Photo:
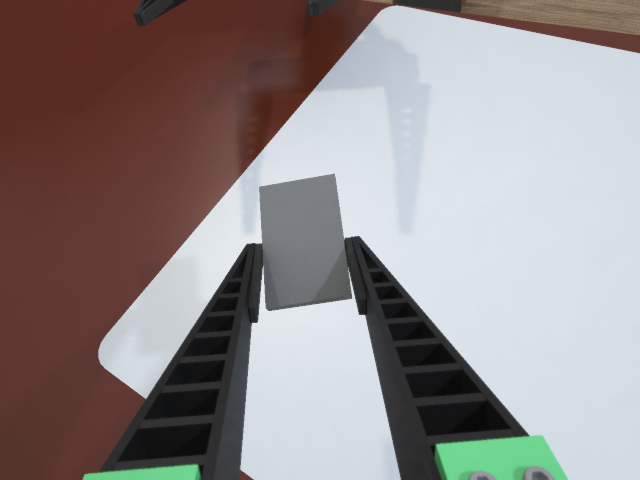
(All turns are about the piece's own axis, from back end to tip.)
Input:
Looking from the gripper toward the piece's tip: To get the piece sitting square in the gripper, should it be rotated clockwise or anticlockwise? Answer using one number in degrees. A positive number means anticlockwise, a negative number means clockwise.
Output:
-9

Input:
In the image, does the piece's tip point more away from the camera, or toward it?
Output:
away
